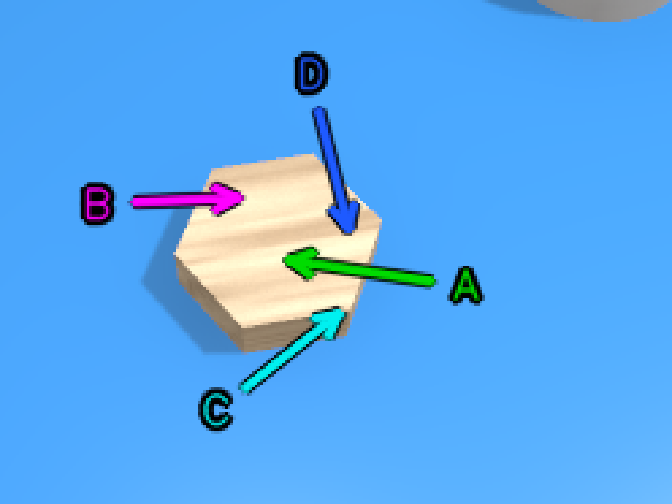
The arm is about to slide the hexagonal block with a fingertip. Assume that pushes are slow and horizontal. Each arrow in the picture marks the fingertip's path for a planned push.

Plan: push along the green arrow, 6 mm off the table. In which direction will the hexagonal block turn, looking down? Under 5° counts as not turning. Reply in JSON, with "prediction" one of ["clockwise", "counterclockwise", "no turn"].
{"prediction": "no turn"}
